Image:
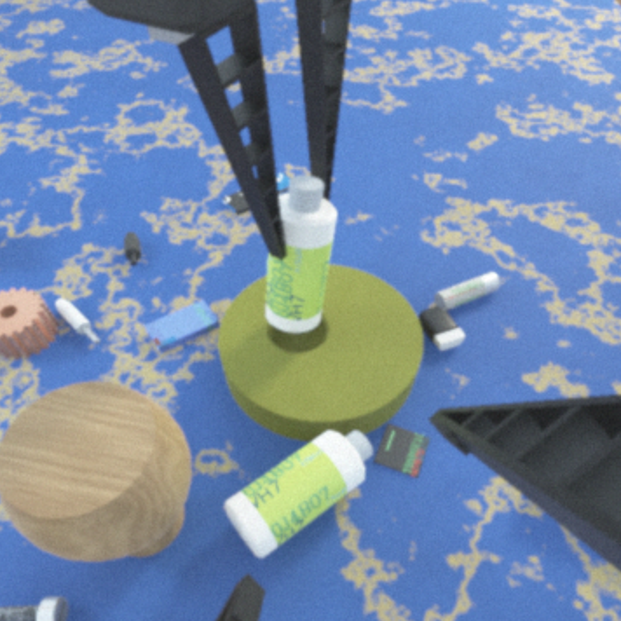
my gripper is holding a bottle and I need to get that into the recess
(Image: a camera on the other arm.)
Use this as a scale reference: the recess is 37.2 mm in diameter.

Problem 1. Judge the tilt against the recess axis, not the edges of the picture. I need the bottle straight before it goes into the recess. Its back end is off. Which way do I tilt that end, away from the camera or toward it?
Toward the camera.

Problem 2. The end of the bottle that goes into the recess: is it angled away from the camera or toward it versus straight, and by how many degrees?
Toward the camera, 9.8°

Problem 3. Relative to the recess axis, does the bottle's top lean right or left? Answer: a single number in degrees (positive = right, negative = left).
+7.2

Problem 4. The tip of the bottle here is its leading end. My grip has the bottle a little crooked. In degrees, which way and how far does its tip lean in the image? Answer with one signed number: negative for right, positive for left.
7.2°
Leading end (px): [292, 317]
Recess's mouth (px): [298, 328]
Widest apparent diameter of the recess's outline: 57 px
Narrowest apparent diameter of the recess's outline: 43 px
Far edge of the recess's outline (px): [296, 308]
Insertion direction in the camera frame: [-0.02, 0.53, 0.85]
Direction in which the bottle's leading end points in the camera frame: [-0.13, 0.67, 0.73]
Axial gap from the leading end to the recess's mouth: 10.0 mm
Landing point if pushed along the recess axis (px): [293, 327]
